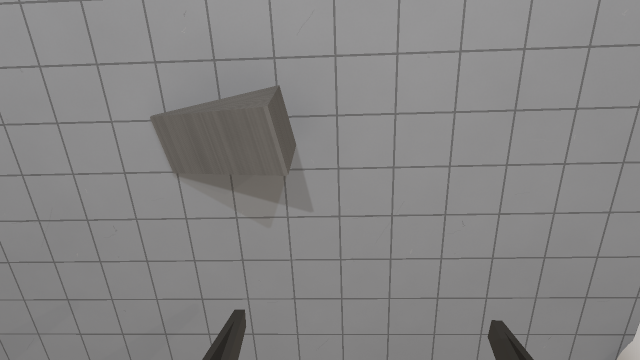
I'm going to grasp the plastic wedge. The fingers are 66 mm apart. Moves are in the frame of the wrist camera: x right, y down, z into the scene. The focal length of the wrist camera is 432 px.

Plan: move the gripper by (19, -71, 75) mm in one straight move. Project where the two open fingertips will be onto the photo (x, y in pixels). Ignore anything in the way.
(316, 106) and (465, 110)

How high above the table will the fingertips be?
28 mm

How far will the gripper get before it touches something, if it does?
All the way
